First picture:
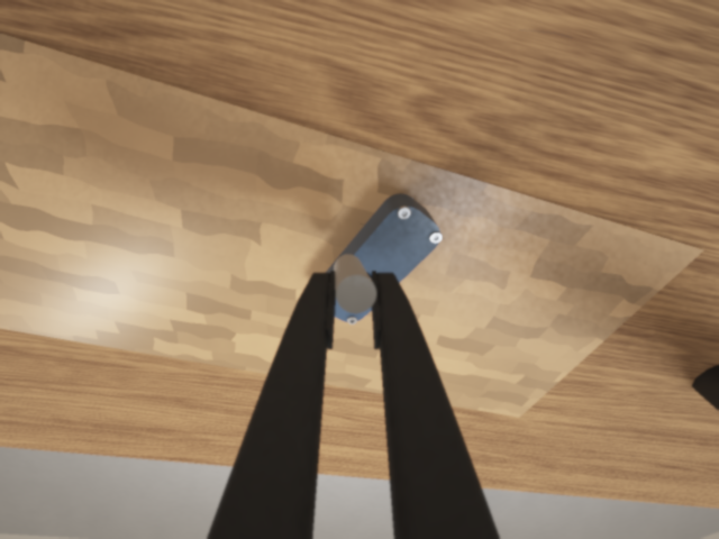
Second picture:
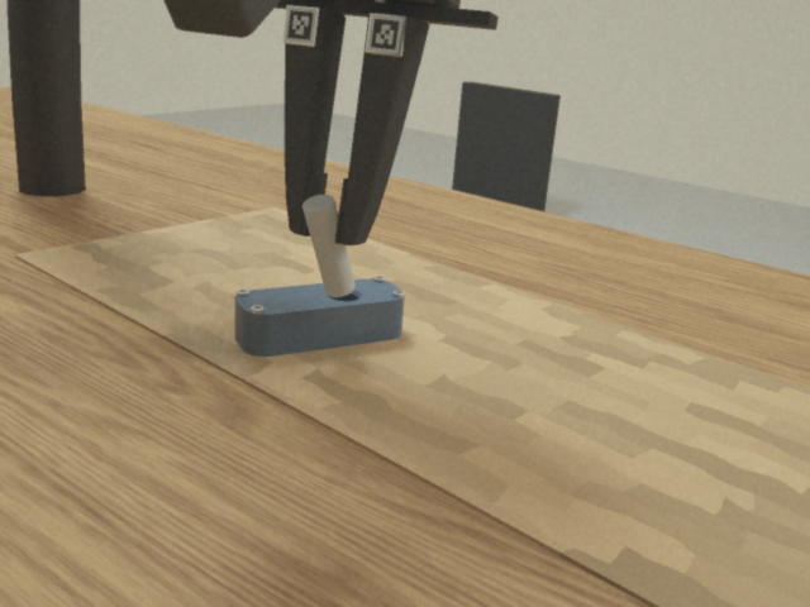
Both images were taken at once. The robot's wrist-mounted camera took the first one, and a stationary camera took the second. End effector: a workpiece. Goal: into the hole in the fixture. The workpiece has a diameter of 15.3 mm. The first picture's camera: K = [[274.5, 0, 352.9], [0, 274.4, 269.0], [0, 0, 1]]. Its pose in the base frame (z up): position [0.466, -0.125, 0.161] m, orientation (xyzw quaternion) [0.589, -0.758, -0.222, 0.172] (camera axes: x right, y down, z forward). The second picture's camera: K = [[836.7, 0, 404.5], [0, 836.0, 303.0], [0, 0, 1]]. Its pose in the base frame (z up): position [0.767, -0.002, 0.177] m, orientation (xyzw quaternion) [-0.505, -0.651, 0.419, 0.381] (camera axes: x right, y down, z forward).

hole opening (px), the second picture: (344, 294)

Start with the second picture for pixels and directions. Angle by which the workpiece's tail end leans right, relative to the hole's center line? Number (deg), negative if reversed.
-14

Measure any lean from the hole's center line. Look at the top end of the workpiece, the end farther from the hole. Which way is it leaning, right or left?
Left
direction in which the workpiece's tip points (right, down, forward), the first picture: [-0.08, -0.21, 0.97]
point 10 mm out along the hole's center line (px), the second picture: (345, 276)
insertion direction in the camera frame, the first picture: [0.00, -0.54, 0.84]
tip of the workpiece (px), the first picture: (348, 267)

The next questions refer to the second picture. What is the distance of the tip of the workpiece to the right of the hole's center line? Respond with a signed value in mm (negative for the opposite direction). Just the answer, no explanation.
-2
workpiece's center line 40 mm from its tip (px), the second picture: (322, 219)
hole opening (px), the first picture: (360, 282)
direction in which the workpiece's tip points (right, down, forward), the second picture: [0.16, 0.79, 0.60]
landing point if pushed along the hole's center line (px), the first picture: (348, 258)
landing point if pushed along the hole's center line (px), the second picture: (339, 307)
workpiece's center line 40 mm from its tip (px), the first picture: (354, 287)
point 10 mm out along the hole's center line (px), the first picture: (360, 292)

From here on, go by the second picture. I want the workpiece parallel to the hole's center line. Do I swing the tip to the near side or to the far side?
near side

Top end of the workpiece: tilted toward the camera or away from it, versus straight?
Toward
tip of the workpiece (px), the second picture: (340, 287)

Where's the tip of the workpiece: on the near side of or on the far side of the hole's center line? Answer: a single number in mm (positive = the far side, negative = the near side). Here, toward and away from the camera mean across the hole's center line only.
-19
